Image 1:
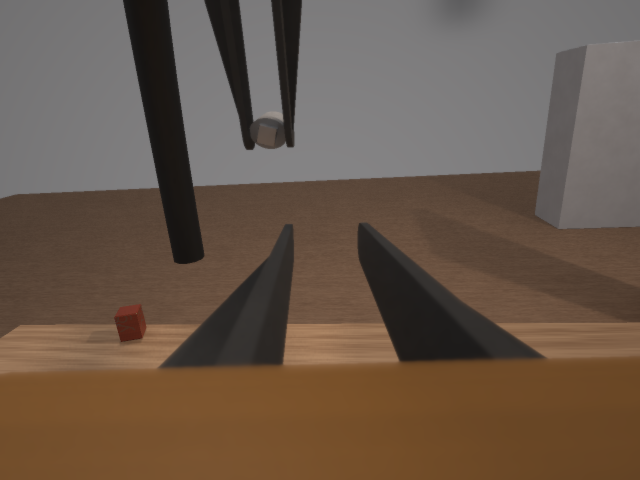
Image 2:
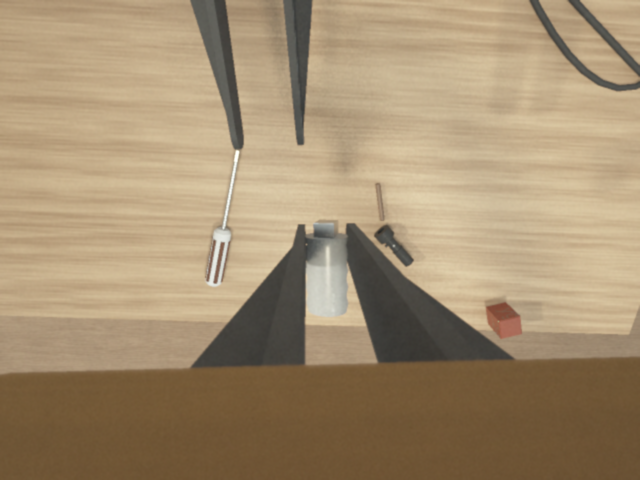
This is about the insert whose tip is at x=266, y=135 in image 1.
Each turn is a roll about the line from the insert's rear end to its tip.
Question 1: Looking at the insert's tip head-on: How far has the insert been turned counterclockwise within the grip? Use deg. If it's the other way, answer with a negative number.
-16.8
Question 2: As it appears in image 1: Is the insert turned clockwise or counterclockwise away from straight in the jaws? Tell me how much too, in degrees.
clockwise, 16.8°
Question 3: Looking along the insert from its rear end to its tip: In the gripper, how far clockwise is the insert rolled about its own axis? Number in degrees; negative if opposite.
-16.8
